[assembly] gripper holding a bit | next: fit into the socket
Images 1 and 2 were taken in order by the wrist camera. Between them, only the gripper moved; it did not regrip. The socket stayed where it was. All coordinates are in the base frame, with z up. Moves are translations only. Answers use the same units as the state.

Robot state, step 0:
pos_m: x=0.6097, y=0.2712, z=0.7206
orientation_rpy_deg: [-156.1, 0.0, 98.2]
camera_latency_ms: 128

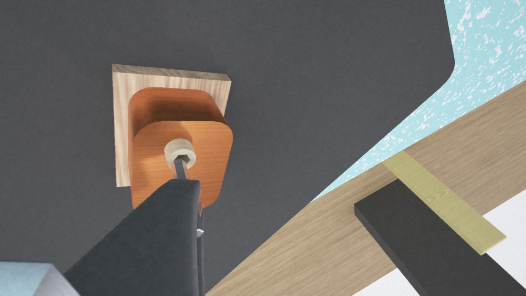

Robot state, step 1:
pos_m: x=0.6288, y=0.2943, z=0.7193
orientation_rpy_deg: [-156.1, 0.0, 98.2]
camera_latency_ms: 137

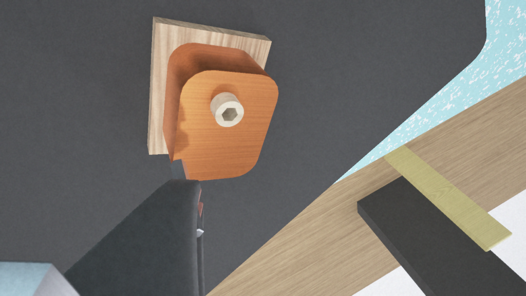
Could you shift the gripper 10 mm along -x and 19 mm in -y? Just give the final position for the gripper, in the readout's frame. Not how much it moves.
x=0.6188, y=0.2753, z=0.7193
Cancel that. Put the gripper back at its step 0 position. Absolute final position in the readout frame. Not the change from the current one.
x=0.6097, y=0.2712, z=0.7206
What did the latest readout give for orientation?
[-156.1, 0.0, 98.2]
